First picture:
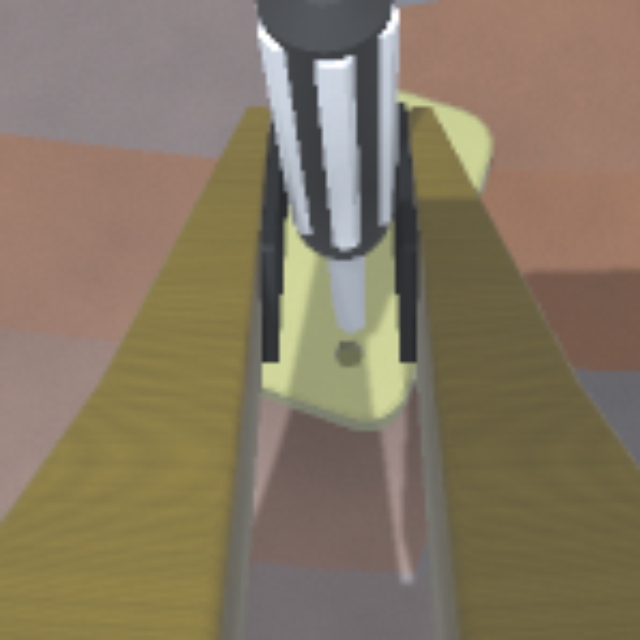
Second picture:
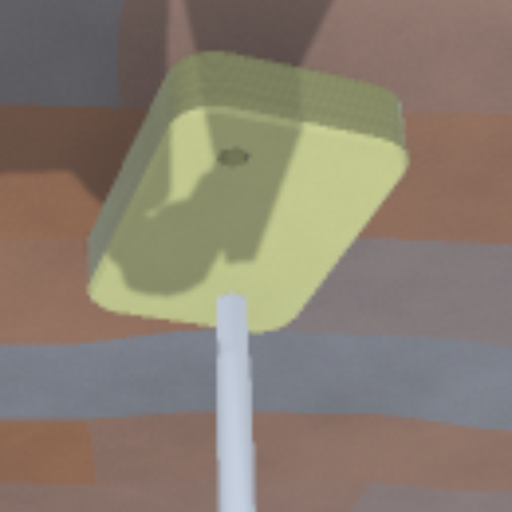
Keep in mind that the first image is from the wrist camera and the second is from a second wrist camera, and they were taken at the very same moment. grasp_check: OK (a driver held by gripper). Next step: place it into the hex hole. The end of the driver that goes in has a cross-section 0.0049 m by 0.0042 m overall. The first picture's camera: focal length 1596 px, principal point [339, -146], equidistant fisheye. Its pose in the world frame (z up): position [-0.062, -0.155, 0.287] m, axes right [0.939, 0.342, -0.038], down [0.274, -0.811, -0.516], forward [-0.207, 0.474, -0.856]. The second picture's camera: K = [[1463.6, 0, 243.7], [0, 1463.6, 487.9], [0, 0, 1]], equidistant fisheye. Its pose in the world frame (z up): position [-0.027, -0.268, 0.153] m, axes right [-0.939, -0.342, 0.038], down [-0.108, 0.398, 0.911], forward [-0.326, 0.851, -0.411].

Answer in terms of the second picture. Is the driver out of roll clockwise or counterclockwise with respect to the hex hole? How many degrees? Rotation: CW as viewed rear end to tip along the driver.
Can't tell exactly from this view: somewhere between 12° clockwise and 25° counterclockwise. I'd look again from closer, or from another side.

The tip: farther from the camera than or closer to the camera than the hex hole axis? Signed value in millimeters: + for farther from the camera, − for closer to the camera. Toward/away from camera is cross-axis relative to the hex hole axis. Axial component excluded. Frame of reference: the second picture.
-0.5
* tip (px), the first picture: [351, 319]
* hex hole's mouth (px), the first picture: [349, 353]
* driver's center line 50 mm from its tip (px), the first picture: [343, 229]
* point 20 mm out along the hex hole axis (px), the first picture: [345, 326]
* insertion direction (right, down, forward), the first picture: [0.04, 0.52, 0.86]
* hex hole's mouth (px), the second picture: [233, 157]
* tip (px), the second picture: [231, 300]
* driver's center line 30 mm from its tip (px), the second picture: [236, 488]
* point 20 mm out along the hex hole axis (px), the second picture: [237, 265]
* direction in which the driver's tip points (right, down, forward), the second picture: [-0.03, -0.90, 0.43]
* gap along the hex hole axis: 26.3 mm
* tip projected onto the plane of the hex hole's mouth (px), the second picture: [225, 156]
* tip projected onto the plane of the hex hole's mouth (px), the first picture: [355, 356]

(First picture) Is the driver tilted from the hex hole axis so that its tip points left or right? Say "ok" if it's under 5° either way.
ok
